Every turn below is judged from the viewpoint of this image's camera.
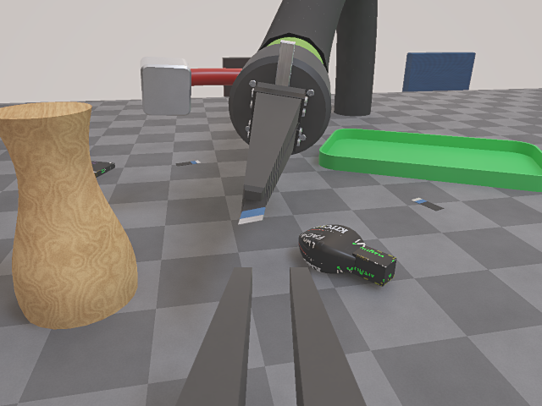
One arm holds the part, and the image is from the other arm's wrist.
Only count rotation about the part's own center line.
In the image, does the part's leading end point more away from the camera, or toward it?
Toward
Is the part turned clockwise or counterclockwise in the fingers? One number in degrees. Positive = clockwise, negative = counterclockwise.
-24
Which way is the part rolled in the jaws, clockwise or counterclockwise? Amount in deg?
Counterclockwise, 24°
